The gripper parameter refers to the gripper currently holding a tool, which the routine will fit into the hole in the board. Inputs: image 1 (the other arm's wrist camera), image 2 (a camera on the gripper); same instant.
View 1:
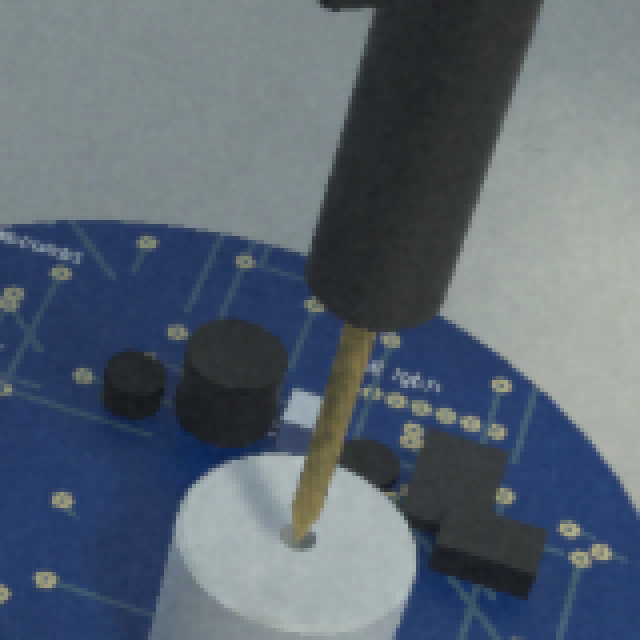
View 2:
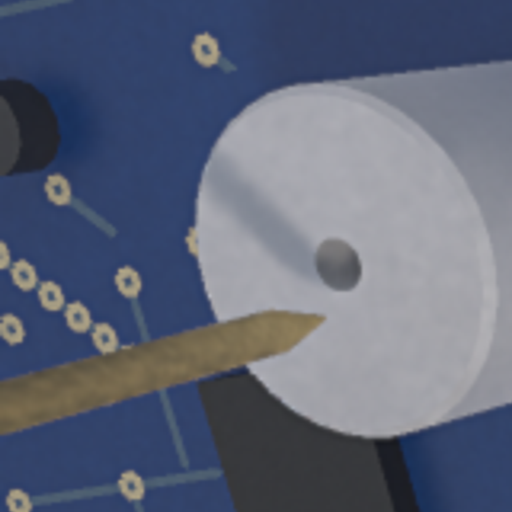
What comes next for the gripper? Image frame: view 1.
Move the tool 2.1 mm away from the viewer. Then slide it straight in.
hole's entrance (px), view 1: (297, 537)
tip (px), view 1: (297, 539)
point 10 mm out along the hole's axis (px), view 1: (330, 425)
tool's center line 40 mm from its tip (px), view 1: (453, 20)
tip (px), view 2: (323, 318)
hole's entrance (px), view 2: (338, 264)
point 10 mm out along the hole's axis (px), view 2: (162, 300)
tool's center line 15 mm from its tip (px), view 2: (50, 394)
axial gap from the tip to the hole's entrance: 1.9 mm
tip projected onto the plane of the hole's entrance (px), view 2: (353, 311)
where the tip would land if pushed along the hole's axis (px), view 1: (291, 559)
